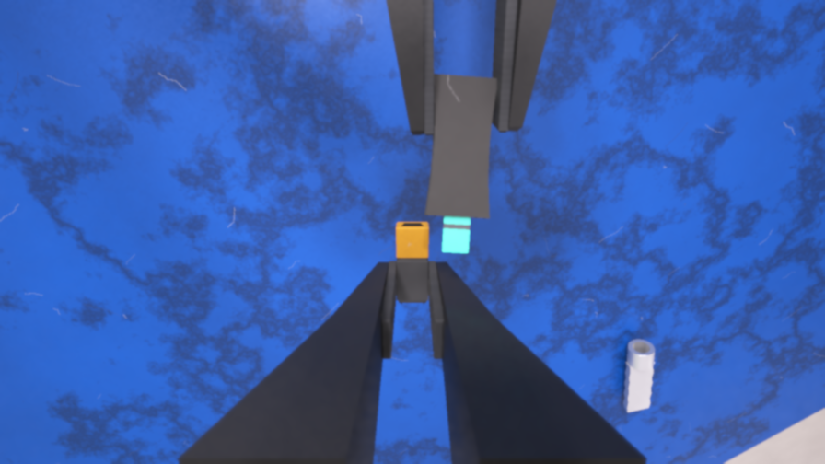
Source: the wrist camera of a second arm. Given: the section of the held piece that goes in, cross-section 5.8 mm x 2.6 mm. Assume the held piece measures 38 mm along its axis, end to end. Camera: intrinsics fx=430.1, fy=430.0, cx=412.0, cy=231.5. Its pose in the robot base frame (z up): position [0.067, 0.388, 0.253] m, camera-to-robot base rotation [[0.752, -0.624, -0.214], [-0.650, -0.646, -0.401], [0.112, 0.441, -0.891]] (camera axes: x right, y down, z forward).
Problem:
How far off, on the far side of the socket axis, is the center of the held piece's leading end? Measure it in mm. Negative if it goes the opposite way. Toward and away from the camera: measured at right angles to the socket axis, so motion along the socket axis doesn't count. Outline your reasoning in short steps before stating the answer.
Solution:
Tip at (454, 252), socket at (412, 224)
Gap along the axis ≈ 2.1 mm
Pushed straight in, it lands at (454, 260)
Its miss has a component of 35.1 px to the near side
Scale that way ≈ 1.34 px/mm
Offset = 35.1 / 1.34 = 26.2 mm
Answer: -26.2

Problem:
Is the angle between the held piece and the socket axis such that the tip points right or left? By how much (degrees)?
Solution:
left, 2°

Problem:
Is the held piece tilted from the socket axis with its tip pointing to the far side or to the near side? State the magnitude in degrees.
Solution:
near side, 17°

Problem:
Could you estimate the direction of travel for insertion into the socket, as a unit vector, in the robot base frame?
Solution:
[-0.66, -0.74, 0.13]

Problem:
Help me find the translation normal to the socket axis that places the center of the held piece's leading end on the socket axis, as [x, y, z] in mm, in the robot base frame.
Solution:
[-7.1, 1.5, -27.3]

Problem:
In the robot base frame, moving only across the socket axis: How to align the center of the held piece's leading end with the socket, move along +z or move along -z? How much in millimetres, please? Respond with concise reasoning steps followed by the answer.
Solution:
Move right ≈ -10.5 mm, along [0.75, -0.64, 0.16]
Move to the far side ≈ 26.2 mm, along [0.03, -0.20, -0.98]
z: -10.5 × 0.16 + 26.2 × -0.98 = -27.4 mm
Answer: -z, 27.4 mm

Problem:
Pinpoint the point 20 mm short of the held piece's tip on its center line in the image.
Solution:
(459, 162)

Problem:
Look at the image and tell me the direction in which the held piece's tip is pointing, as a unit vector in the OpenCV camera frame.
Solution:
[-0.06, 1.00, 0.03]

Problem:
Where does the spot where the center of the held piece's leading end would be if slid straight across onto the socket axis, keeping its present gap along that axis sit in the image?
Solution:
(412, 217)
